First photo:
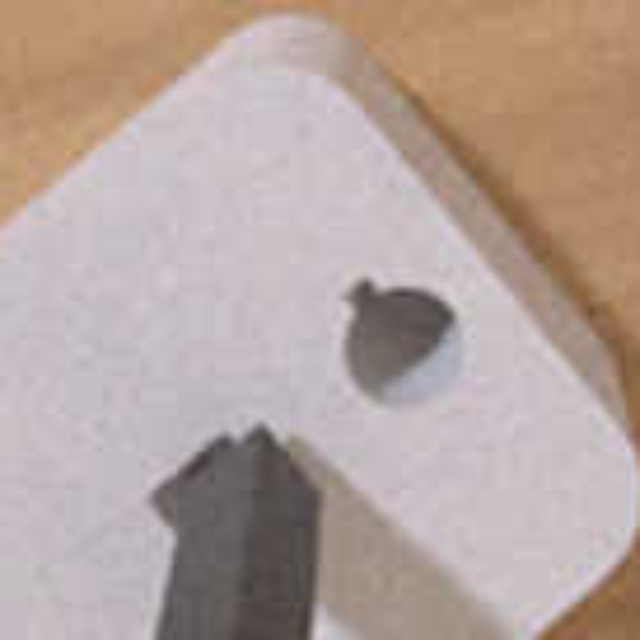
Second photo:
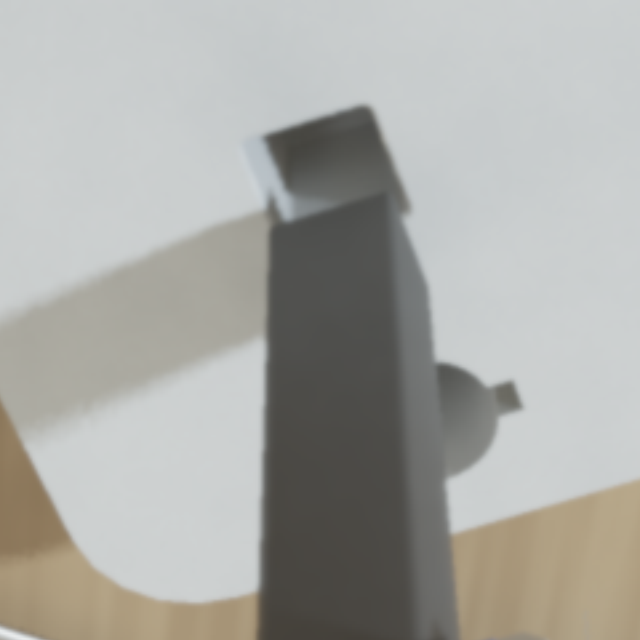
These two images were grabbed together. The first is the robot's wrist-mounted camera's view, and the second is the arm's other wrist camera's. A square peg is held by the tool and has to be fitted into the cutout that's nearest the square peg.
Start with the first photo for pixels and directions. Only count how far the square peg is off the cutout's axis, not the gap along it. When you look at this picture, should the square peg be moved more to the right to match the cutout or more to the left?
left

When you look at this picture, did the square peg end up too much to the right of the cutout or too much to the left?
right

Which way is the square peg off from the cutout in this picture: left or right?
right

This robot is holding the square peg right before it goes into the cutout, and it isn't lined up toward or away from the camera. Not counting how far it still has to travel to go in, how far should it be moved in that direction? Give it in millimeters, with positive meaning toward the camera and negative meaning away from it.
-4.4 mm

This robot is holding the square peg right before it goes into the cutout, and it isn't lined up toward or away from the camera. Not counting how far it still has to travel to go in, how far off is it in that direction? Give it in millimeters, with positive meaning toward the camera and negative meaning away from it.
+4.4 mm

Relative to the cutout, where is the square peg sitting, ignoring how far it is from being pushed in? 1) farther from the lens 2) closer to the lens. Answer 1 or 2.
2
